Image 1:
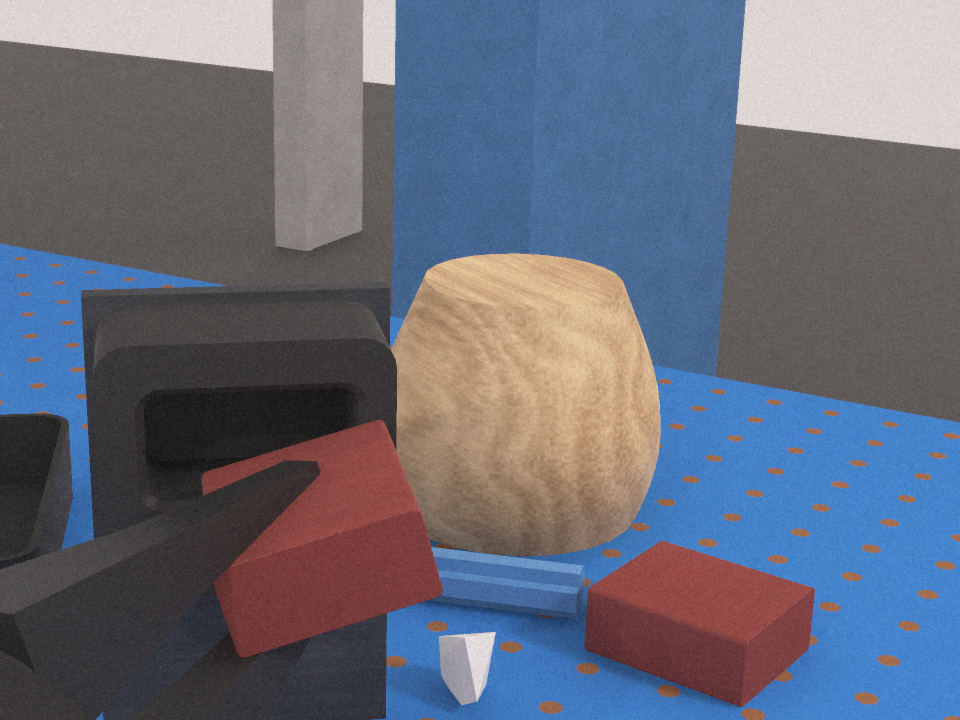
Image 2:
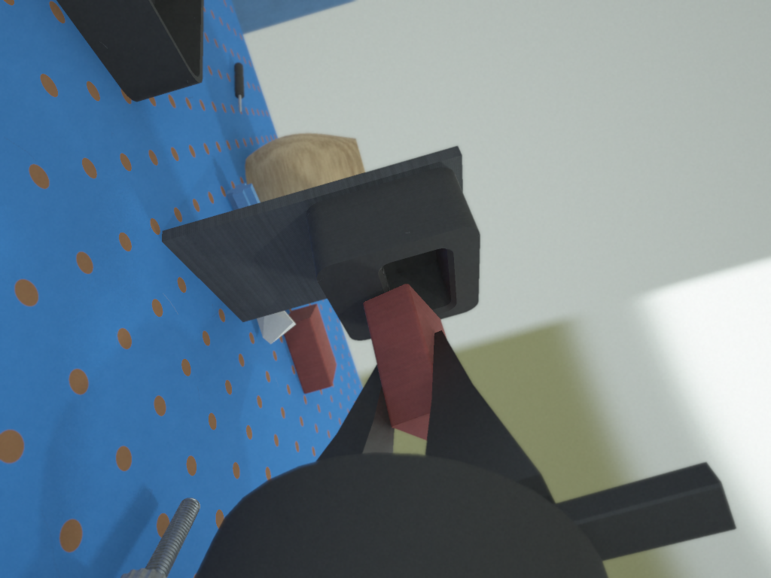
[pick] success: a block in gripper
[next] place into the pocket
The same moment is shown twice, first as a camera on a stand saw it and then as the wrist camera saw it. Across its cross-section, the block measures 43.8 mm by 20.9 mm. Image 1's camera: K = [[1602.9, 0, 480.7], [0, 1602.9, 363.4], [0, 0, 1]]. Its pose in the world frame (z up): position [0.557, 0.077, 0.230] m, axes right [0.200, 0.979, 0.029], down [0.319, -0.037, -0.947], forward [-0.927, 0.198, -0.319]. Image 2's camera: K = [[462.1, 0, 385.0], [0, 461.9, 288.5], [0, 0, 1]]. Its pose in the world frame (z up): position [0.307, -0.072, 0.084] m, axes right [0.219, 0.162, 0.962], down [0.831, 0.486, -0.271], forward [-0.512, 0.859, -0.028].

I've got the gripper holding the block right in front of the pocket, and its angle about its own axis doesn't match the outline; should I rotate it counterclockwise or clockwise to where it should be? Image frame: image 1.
Rotate it 15° clockwise.
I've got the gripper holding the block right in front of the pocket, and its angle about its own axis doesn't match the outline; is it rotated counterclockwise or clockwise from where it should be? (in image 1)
It's rotated 15° counterclockwise from where it should be.
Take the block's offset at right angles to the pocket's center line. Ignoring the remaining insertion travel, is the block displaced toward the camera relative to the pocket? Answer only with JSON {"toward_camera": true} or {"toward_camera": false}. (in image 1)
{"toward_camera": false}
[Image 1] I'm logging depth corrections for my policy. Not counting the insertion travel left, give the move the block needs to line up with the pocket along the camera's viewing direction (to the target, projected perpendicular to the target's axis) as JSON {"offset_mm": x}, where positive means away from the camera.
{"offset_mm": -11.1}
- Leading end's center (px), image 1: (304, 485)
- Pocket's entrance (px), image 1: (253, 447)
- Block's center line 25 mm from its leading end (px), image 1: (315, 529)
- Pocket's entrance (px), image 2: (420, 290)
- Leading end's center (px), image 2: (404, 312)
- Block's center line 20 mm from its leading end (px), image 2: (416, 353)
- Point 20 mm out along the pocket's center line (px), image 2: (433, 331)
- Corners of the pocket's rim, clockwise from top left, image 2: (381, 268), (448, 249), (452, 307), (399, 322)
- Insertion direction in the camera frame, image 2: [-0.22, -0.83, 0.51]
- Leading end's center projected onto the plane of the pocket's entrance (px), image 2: (403, 308)
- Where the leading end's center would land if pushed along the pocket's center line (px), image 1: (303, 481)
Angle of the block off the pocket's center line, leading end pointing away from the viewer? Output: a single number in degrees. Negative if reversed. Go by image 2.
0
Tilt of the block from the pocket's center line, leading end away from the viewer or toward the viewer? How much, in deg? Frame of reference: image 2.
0°
